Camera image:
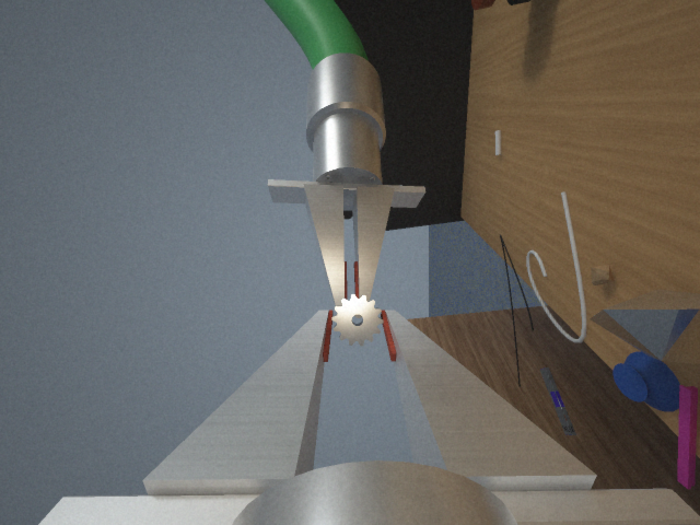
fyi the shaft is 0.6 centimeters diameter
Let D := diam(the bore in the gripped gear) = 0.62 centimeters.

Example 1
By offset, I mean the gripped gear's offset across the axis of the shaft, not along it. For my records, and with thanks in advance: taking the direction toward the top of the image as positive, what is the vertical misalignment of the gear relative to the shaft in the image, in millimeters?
-3 mm
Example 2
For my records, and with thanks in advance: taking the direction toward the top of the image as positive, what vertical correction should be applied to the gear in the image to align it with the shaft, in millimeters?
+3 mm
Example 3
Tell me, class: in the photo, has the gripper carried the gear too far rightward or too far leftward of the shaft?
It has carried it too far leftward.
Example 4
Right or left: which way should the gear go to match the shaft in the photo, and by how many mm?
Right, 1 mm
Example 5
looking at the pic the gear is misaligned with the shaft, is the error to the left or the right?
to the left
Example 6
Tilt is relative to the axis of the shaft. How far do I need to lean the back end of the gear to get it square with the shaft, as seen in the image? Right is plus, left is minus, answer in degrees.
6°
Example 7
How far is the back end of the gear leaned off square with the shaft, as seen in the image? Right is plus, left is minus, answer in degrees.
-6°
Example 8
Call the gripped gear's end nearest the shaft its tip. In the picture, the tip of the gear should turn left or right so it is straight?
left
